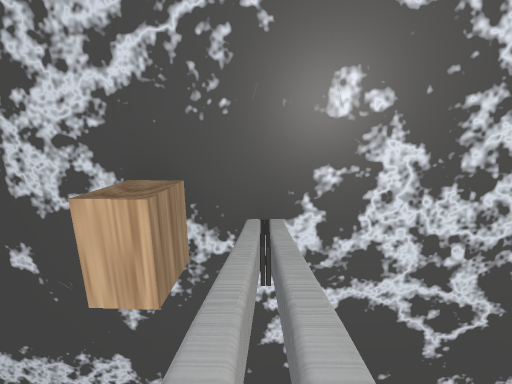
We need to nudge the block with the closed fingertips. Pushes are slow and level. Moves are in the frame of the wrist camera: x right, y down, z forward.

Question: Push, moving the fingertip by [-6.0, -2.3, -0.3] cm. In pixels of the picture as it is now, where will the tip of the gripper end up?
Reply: [170, 198]

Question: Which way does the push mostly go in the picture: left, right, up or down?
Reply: left

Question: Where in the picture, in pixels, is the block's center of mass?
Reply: [142, 236]

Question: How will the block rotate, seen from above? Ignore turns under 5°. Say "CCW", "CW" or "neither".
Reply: CCW

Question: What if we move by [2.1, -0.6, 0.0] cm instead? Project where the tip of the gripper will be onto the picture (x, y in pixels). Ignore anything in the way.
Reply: [298, 225]

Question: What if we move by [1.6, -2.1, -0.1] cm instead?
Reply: [290, 201]

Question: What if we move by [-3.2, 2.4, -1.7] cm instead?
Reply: [209, 282]

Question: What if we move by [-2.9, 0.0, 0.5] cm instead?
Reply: [220, 232]

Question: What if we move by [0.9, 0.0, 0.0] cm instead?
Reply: [278, 234]
